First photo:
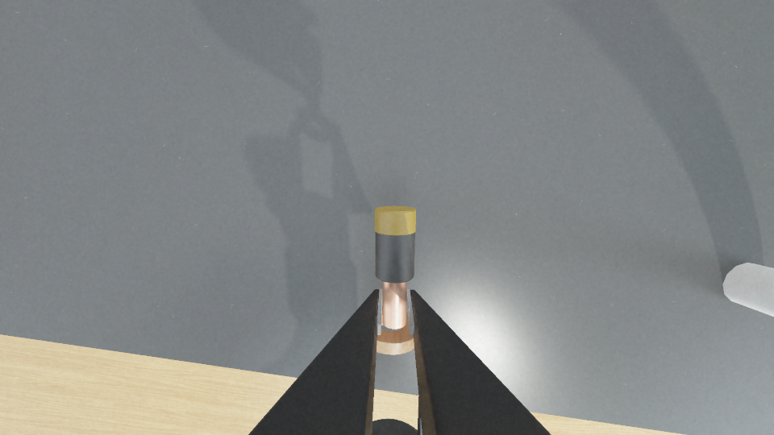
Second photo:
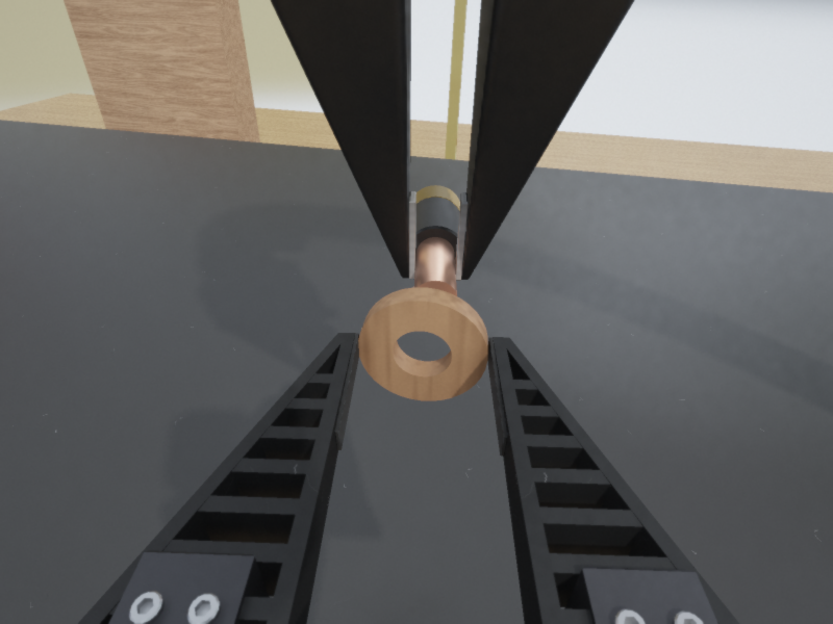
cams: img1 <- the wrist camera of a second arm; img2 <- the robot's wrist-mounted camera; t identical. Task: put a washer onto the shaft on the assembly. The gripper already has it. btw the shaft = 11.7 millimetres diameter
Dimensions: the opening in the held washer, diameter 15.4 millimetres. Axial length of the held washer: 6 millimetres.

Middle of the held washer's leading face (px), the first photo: (389, 322)
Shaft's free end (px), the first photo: (394, 322)
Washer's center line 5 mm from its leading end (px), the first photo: (388, 331)
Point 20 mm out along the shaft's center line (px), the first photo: (393, 358)
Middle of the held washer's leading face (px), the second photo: (424, 339)
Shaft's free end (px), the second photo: (435, 299)
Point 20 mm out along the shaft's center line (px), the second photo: (435, 347)
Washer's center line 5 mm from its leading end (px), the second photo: (422, 351)
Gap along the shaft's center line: 6 mm
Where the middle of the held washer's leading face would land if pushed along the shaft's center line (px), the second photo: (425, 325)
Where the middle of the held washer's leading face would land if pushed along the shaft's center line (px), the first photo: (389, 312)
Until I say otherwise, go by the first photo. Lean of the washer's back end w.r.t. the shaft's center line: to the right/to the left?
Left
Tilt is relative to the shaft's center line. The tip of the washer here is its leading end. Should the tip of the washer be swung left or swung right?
It should be swung left.
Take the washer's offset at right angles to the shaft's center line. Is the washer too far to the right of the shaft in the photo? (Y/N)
N
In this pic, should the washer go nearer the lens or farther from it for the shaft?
Nearer
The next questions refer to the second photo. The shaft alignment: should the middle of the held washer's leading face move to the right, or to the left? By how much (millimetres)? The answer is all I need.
3 mm right
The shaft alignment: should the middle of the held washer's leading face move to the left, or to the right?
Right
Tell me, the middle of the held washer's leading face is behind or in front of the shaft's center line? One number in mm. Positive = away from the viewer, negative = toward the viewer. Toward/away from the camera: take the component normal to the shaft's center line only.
9
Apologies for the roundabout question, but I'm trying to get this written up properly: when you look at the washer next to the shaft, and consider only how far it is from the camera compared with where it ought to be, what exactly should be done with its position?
Move it closer to the camera
